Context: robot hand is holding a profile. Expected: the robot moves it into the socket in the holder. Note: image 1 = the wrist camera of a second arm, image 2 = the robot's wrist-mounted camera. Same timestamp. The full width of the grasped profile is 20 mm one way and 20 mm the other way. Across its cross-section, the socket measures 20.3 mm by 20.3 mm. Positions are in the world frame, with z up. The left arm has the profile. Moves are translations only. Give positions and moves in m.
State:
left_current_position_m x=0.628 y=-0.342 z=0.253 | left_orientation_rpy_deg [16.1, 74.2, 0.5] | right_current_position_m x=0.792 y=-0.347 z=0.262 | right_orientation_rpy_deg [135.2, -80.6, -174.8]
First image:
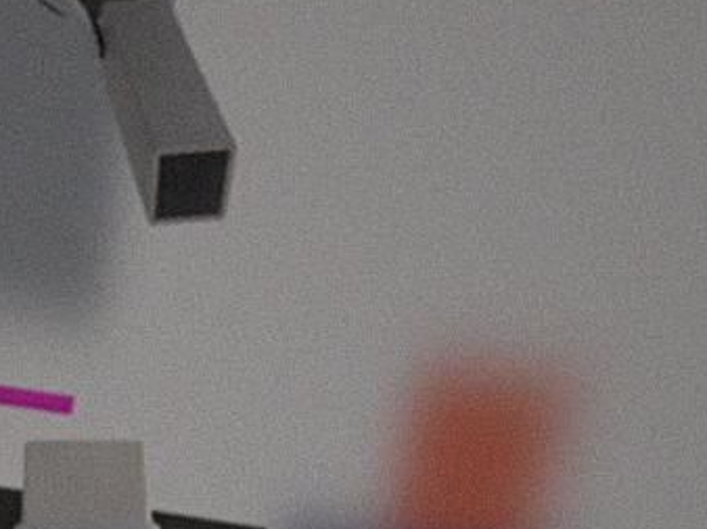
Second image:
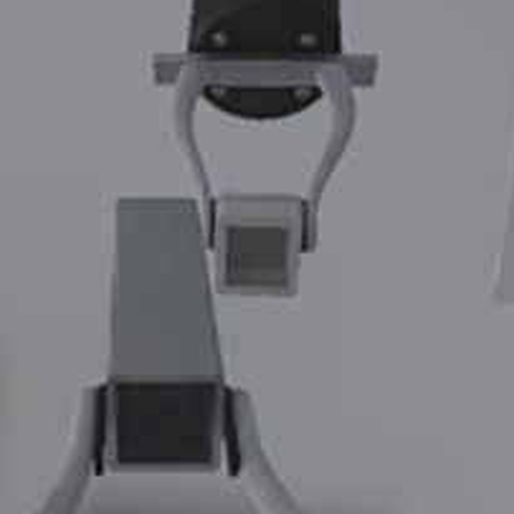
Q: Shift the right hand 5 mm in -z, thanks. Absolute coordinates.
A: x=0.792 y=-0.347 z=0.257

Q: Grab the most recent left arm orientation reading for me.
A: [16.1, 74.2, 0.5]
